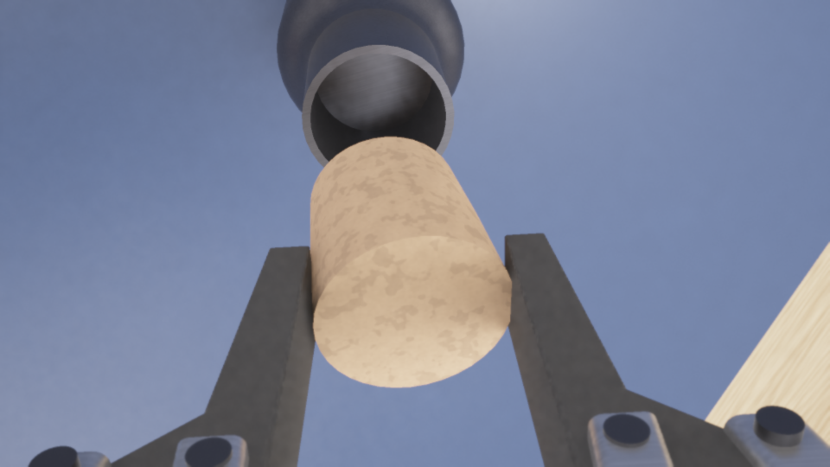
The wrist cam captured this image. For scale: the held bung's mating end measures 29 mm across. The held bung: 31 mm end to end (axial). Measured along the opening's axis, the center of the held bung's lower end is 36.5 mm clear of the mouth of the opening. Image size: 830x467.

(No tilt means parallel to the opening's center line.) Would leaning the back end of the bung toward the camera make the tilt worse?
No
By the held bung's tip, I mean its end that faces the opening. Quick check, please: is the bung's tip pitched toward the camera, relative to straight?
Yes
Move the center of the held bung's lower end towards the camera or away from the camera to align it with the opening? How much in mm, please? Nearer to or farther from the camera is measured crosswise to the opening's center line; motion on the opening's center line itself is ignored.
Towards, 1 mm
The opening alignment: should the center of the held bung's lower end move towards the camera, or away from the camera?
Towards
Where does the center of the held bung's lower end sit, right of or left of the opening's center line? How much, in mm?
Left, 1 mm
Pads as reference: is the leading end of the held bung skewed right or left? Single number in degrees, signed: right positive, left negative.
-8.2
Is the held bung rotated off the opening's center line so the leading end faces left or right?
Left
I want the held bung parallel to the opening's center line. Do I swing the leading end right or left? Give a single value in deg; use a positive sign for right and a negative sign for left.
5.5
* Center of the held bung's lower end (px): (384, 200)
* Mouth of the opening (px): (378, 120)
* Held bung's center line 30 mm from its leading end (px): (414, 313)
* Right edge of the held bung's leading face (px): (455, 189)
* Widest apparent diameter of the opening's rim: 136 px
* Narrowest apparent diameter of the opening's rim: 127 px
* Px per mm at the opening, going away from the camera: 4.3
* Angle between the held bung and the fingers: 15.0°
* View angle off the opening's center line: 21.0°
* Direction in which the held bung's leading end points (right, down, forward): [-0.18, -0.60, 0.78]
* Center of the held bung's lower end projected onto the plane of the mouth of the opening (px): (376, 126)
